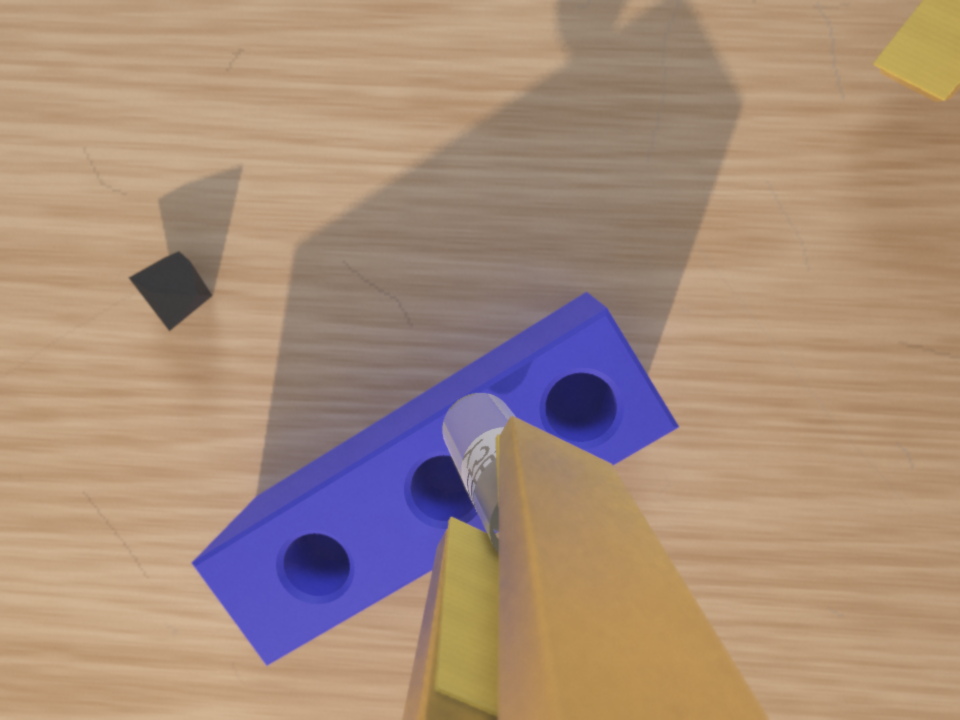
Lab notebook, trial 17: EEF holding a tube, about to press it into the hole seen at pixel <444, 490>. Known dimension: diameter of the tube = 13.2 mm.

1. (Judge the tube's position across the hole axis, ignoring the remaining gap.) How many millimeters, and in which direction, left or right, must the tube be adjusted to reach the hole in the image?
3.2 mm, left

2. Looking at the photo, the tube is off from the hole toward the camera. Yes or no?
Yes

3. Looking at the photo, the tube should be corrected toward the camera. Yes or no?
No

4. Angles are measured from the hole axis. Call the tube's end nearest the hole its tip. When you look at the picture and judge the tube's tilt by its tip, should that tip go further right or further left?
The tip should go further right.
